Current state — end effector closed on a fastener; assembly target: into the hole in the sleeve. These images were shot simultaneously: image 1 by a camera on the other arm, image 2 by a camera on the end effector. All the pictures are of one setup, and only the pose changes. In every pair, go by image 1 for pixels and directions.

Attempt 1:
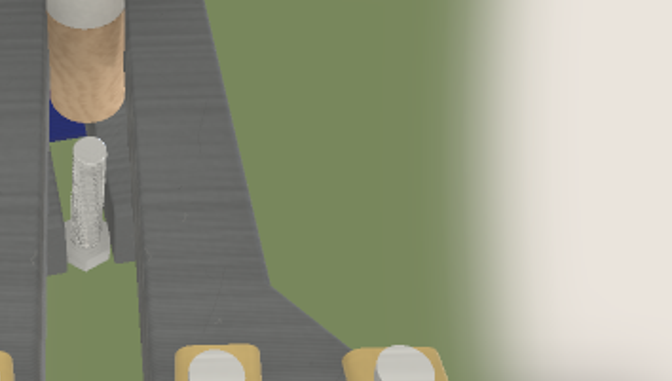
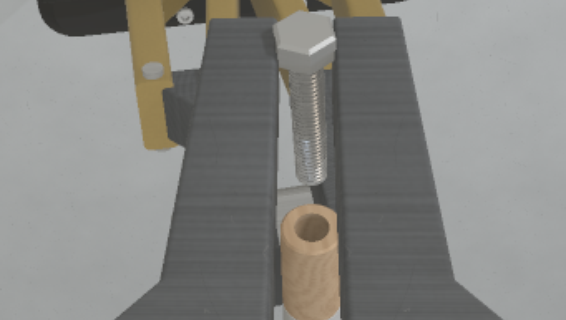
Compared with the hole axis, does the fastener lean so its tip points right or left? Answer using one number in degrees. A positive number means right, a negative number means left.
2

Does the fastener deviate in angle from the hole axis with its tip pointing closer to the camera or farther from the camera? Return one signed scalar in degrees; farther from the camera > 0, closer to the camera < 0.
-2

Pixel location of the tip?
[90, 149]

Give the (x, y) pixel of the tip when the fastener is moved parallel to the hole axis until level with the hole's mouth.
[89, 102]

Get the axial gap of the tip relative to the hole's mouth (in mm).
11 mm

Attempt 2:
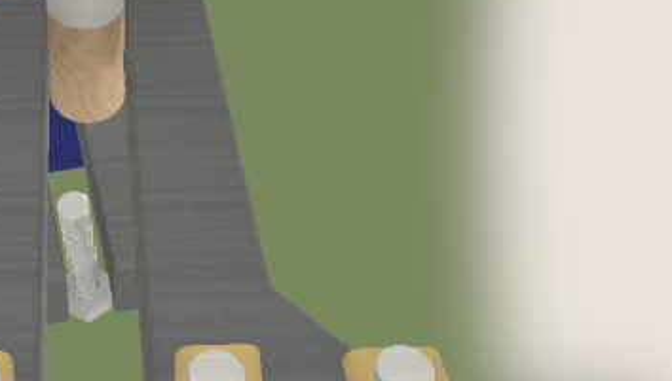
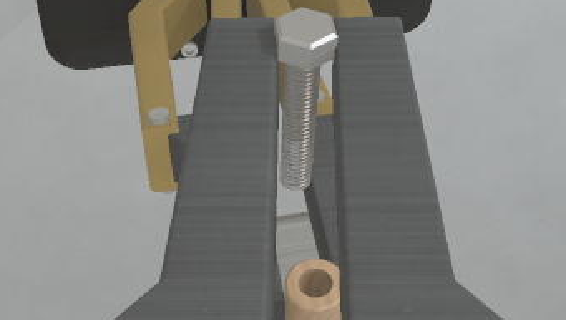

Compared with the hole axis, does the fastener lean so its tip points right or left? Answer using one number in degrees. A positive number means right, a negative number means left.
-4

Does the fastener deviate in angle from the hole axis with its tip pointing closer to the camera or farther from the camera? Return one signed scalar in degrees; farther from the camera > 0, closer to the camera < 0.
0

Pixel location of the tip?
[72, 204]

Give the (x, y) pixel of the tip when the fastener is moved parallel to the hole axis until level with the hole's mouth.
[68, 116]

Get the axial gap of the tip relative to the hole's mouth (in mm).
22 mm

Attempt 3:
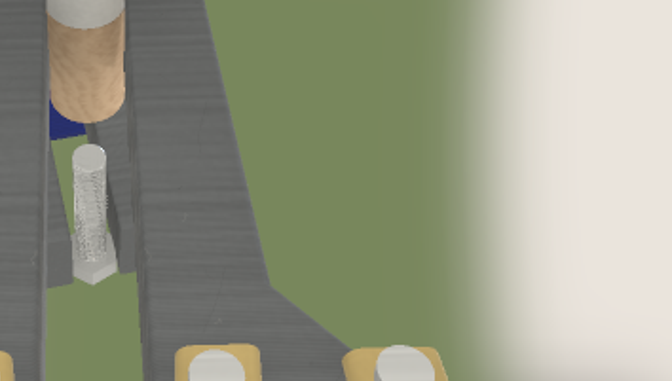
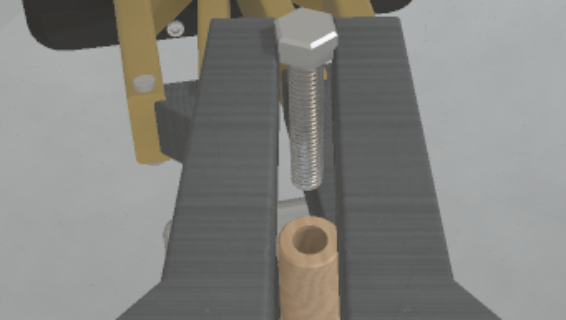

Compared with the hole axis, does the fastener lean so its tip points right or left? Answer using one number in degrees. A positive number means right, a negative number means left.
0

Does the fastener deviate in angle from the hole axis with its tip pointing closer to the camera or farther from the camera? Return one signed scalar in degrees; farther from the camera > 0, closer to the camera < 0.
0

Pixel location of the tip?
[89, 157]

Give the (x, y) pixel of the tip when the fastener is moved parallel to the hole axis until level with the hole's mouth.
[88, 110]

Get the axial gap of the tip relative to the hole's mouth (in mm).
11 mm

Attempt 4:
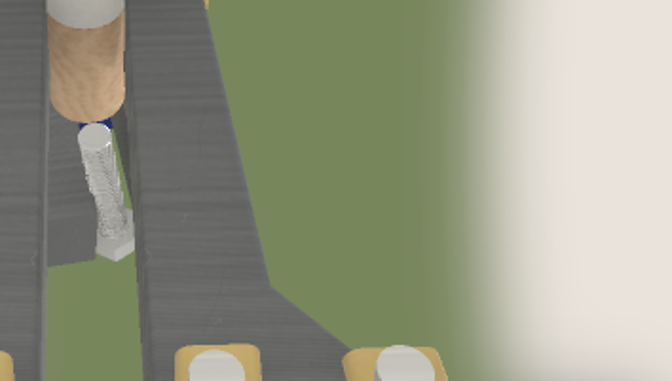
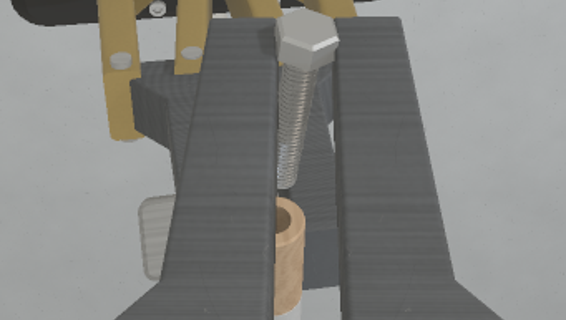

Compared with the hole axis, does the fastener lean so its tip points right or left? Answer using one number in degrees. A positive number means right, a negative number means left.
-6

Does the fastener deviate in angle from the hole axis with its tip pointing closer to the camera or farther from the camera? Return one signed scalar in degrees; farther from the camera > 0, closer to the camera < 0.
-1

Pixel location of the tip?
[94, 135]

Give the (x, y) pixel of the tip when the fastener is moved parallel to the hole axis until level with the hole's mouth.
[93, 90]

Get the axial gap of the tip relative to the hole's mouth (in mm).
11 mm
